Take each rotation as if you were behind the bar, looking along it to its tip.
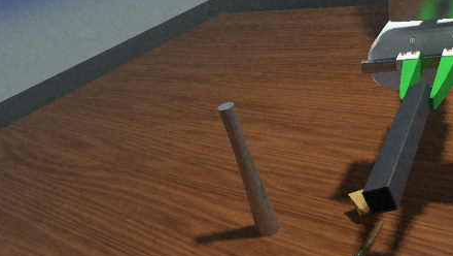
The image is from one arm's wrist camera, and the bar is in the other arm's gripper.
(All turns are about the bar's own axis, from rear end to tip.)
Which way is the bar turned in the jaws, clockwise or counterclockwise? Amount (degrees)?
17° clockwise

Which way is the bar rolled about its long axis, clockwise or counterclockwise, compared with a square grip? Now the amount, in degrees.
17° clockwise
